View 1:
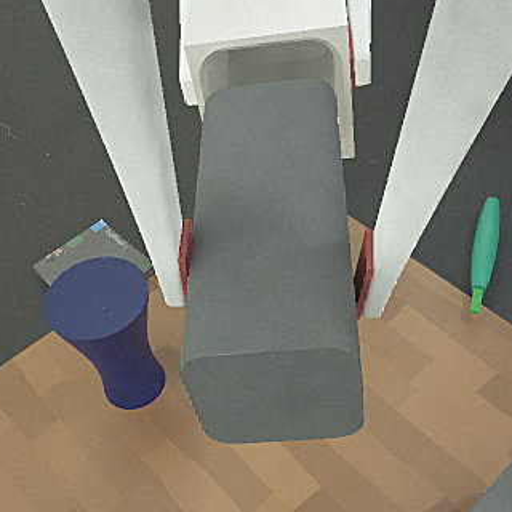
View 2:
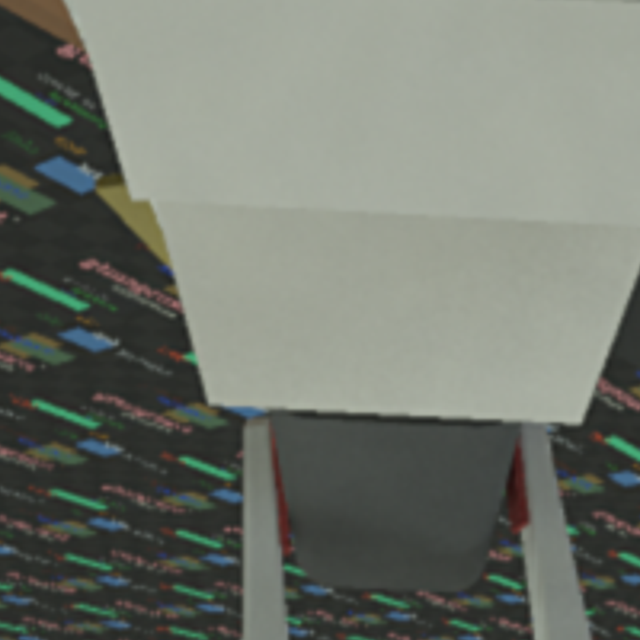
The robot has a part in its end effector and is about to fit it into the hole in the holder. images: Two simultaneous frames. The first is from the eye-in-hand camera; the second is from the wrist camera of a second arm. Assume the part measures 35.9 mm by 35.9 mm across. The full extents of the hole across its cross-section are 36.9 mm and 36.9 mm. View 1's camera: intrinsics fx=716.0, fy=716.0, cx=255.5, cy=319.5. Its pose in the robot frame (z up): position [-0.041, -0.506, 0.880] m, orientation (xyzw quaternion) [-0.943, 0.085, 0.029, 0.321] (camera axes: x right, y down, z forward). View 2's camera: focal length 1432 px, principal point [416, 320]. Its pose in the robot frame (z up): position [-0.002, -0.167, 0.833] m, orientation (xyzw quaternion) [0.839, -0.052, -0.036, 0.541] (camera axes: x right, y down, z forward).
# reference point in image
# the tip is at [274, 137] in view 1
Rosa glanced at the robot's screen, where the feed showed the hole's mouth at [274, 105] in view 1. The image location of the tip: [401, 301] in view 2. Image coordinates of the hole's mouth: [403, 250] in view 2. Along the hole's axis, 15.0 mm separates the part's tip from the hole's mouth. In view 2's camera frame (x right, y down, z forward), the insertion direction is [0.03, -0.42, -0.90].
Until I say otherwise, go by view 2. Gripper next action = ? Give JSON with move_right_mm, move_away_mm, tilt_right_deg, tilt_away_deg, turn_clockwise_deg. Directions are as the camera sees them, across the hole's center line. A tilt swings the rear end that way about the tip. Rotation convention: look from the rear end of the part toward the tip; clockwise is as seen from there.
{"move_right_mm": 0.0, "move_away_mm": 0.1, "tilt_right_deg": 0, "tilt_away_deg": 0, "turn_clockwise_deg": 0}

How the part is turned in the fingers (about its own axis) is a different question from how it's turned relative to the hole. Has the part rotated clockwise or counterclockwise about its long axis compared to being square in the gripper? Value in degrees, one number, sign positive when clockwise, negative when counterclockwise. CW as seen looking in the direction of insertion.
-9
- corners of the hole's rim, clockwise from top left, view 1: [200, 57], [333, 40], [341, 148], [224, 160]
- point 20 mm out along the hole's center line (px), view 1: [274, 149]
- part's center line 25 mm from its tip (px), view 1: [275, 198]
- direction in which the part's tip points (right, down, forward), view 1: [0.01, -0.79, 0.61]
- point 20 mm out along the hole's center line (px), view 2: [400, 316]
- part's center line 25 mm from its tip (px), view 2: [398, 372]
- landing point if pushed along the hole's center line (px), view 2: [403, 250]
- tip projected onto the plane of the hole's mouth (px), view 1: [274, 105]
